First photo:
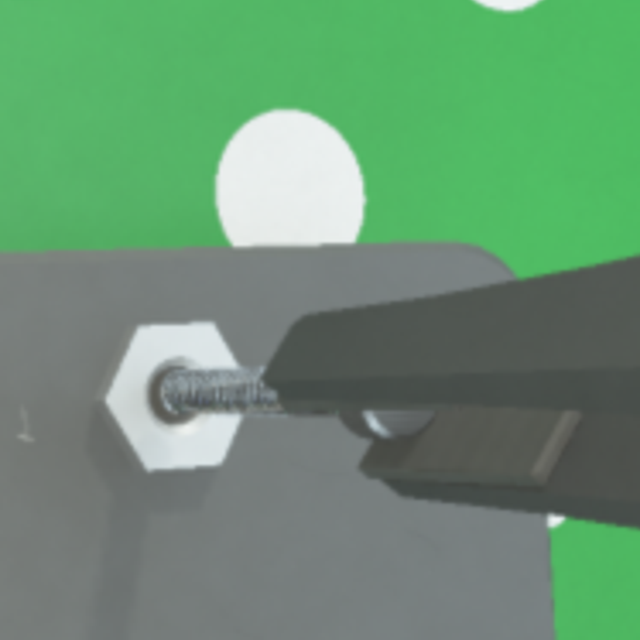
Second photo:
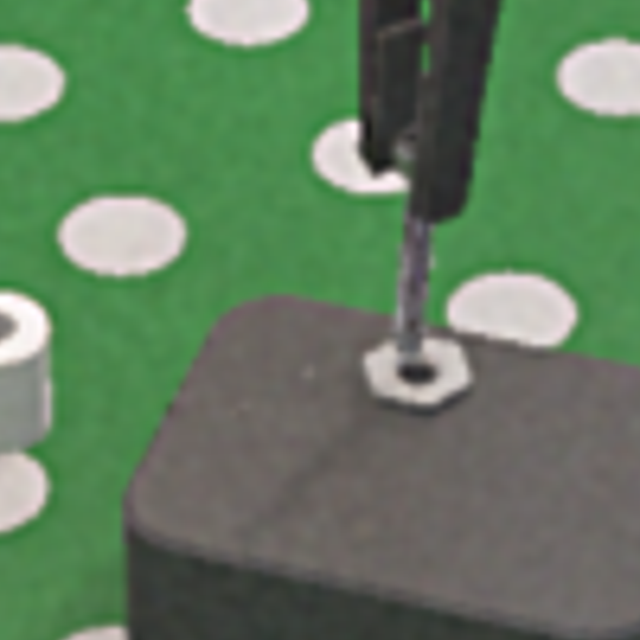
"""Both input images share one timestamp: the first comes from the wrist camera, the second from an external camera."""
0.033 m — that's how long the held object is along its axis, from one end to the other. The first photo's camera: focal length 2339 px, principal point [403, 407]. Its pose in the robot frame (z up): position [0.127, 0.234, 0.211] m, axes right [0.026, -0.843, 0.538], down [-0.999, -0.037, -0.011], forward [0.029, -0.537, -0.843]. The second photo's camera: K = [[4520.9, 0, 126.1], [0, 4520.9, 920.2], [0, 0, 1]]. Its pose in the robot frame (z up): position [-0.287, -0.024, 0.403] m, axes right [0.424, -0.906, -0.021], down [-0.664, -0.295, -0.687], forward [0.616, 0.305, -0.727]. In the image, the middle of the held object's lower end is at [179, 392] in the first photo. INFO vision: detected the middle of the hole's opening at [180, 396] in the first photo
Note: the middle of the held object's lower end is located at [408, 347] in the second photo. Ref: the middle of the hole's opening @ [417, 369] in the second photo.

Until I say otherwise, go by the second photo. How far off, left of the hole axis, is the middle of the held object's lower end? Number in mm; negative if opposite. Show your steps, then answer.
Tip at [408, 347], hole at [417, 369]
Gap along the axis ≈ 2.8 mm
Pushed straight in, it lands at [407, 364]
Its miss has a component of 10.3 px left
Scale that way ≈ 7.79 px/mm
Offset = 10.3 / 7.79 = 1.3 mm
So: 1.3
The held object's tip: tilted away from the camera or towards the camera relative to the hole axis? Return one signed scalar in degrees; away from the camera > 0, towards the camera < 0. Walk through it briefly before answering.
Tip at [408, 347]
10 mm back along its center line: [413, 287]
If it were straight, that would be at [409, 286]
The difference has a component of 1.3 px towards the camera
At about 4.98 px/mm, that's 1.3 / 4.98 = 0.3 mm
Its rear end leans asin(0.3 / 10) = 2° that way, so its tip points away from the camera
So: 2
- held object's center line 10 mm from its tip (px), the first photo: [239, 391]
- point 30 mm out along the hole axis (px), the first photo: [359, 390]
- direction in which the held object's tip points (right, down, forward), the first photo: [-0.58, 0.00, 0.82]
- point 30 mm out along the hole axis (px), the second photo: [423, 181]
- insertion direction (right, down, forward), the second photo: [0.02, 0.69, 0.73]
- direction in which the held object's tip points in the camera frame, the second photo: [-0.02, 0.67, 0.75]
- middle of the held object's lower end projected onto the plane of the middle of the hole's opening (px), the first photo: [164, 392]
